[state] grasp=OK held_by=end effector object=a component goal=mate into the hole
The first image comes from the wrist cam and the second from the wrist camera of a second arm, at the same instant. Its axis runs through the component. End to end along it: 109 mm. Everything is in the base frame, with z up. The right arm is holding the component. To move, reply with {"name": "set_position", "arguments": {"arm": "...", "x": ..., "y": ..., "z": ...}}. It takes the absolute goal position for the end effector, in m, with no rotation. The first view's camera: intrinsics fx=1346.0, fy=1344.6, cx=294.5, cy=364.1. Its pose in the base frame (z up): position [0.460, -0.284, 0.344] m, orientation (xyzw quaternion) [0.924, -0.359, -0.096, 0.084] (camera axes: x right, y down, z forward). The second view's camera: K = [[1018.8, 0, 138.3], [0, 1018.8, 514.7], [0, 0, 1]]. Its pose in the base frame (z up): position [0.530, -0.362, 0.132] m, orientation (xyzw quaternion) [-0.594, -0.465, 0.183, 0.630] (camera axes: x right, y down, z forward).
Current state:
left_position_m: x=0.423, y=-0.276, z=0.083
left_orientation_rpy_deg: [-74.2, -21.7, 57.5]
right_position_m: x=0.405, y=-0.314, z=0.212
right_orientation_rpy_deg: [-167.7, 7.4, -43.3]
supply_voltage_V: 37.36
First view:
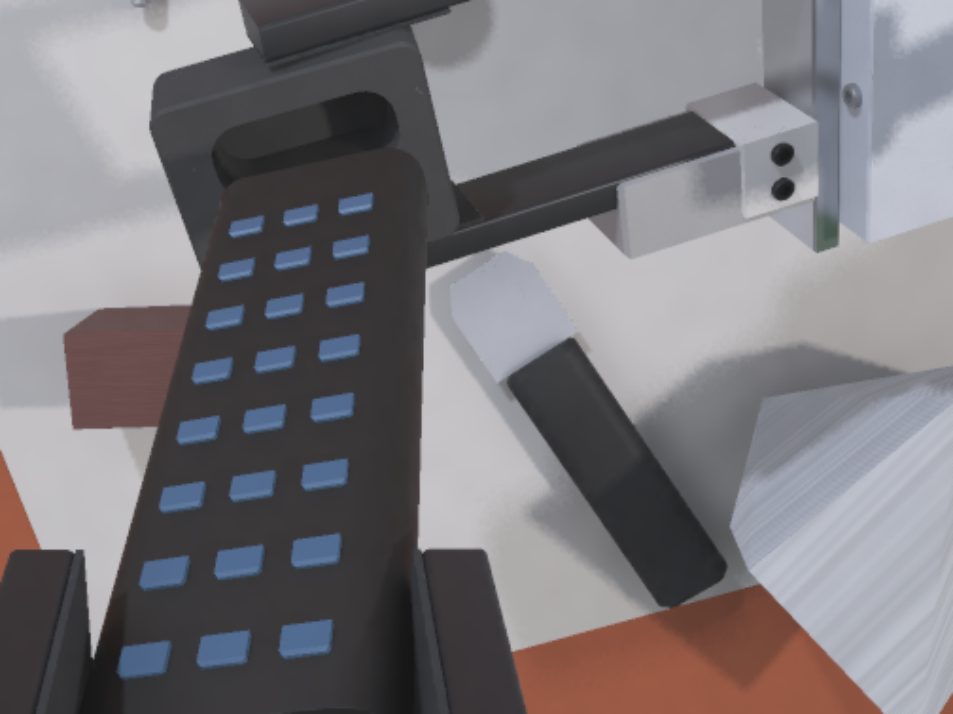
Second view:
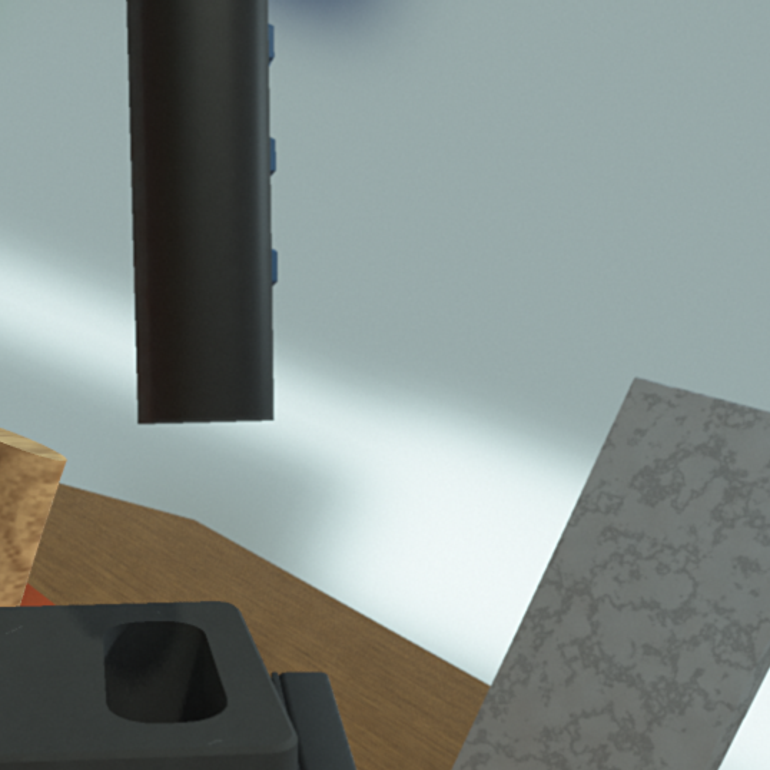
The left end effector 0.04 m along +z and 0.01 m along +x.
{"name": "set_position", "arguments": {"arm": "left", "x": 0.433, "y": -0.276, "z": 0.123}}
